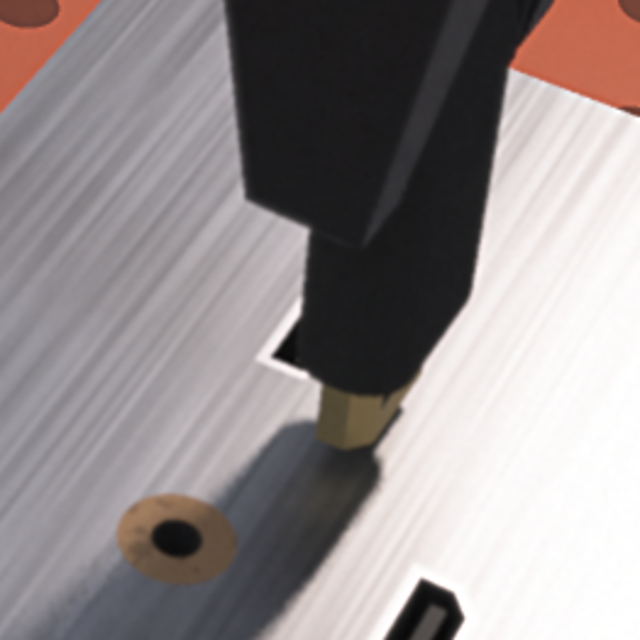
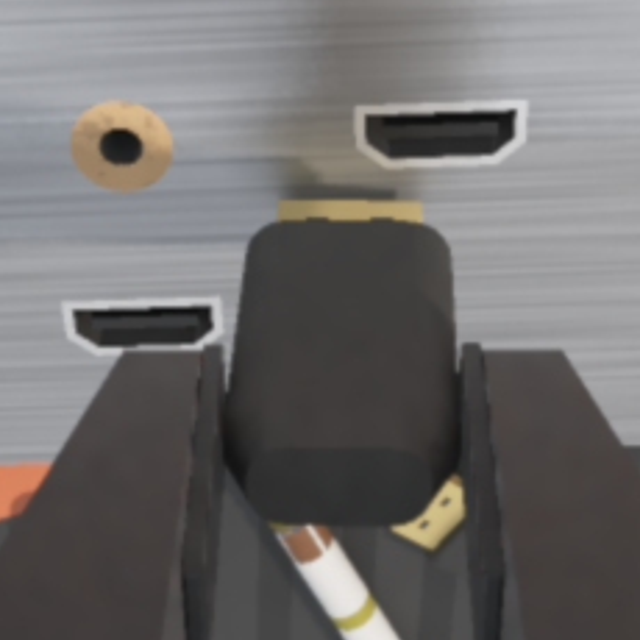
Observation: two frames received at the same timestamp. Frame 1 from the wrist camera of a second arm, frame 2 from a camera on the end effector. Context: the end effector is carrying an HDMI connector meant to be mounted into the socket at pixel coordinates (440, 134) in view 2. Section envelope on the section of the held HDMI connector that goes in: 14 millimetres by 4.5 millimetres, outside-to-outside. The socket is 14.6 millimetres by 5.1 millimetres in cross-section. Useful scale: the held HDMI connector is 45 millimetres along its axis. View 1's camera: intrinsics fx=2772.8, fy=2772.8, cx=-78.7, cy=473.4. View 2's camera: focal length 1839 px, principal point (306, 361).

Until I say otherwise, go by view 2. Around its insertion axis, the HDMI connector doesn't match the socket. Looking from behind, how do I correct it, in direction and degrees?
Counter-clockwise by 2.1°
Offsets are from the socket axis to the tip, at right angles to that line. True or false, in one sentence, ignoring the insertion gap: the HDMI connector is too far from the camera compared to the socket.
True, it is too far from the camera.
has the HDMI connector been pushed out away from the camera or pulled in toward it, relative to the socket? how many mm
pushed out away from the camera, 7.9 mm
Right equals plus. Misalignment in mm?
-9.2 mm
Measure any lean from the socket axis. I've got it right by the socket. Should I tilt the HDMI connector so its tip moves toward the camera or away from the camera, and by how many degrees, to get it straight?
Tip toward the camera, 4.4°
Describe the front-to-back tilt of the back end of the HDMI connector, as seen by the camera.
Leaning toward the camera
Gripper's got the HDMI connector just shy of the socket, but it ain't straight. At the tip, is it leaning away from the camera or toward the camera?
Away
